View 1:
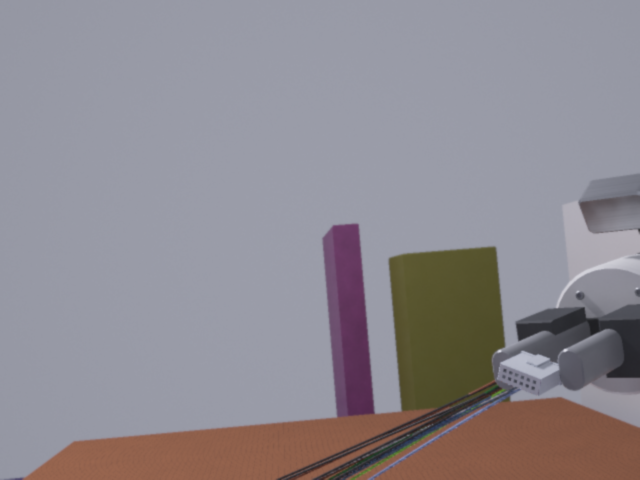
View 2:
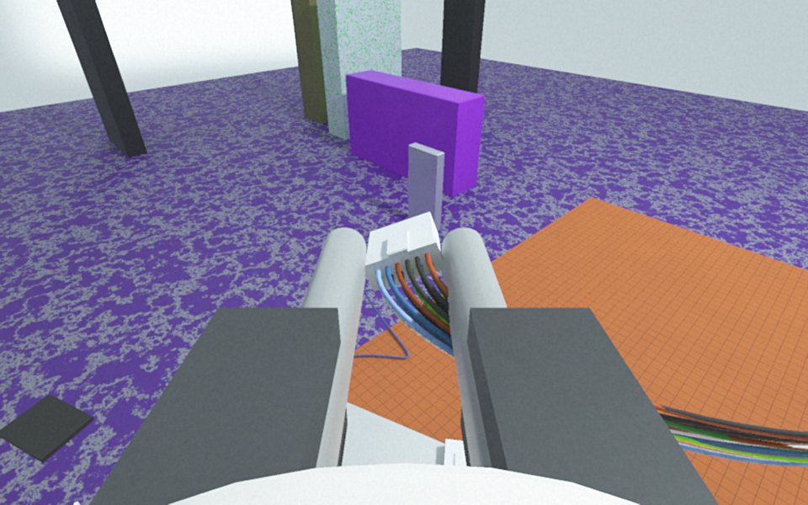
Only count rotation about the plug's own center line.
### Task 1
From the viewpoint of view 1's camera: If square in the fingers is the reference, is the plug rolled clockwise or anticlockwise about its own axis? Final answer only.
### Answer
Clockwise
